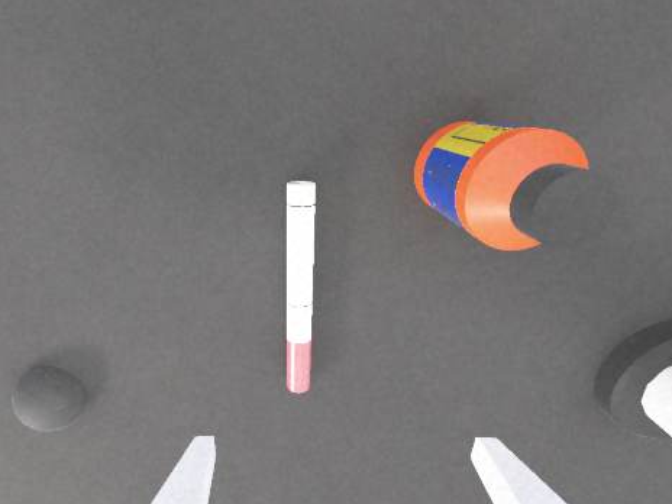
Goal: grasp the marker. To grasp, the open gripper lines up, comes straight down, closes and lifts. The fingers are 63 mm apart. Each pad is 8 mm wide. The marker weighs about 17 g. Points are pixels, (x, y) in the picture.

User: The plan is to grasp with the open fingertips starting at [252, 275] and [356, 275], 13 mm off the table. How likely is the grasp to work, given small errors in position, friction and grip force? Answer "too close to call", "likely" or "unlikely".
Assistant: too close to call
